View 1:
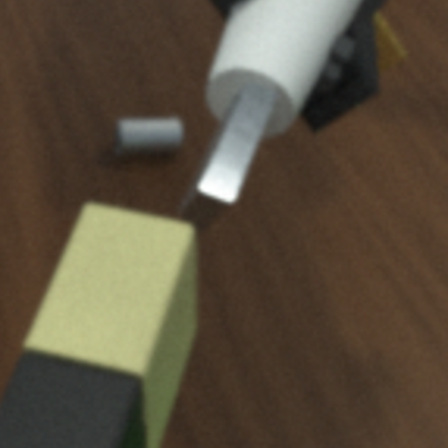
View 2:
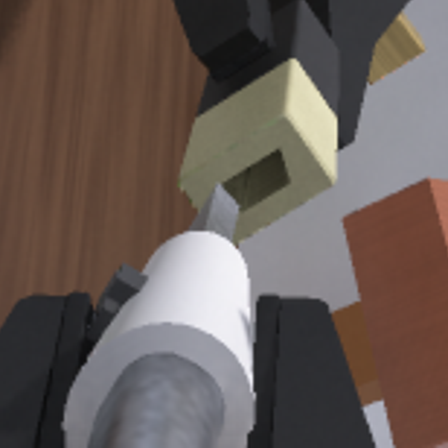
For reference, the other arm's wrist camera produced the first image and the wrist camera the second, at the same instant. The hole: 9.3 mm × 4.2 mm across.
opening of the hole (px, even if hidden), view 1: x=142, y=266
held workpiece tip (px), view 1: x=202, y=210
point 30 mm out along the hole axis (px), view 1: x=223, y=49
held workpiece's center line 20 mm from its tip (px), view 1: x=265, y=67
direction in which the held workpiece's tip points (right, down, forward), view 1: [-0.34, 0.59, -0.73]
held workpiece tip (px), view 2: x=211, y=220
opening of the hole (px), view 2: x=256, y=183
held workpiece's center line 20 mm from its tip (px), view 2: x=186, y=315
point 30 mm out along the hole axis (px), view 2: x=230, y=348
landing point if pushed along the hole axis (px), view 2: x=221, y=174
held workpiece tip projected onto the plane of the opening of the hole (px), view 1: x=174, y=292
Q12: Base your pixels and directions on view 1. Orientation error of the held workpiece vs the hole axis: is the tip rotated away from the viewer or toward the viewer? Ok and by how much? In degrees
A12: away, 5°
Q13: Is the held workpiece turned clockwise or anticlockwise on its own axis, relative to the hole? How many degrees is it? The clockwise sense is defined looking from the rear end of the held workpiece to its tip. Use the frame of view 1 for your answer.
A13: anticlockwise, 25°
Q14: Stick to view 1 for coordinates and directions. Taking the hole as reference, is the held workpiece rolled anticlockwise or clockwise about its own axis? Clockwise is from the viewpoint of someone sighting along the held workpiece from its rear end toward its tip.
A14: anticlockwise
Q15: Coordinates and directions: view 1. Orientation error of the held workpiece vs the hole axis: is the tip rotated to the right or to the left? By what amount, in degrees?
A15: left, 4°
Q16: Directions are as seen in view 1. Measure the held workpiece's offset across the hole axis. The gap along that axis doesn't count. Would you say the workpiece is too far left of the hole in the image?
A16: No
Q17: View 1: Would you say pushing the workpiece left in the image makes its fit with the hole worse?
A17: No
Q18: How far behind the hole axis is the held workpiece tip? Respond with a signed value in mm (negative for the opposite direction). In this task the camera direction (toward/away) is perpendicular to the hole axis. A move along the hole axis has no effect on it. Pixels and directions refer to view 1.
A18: 2
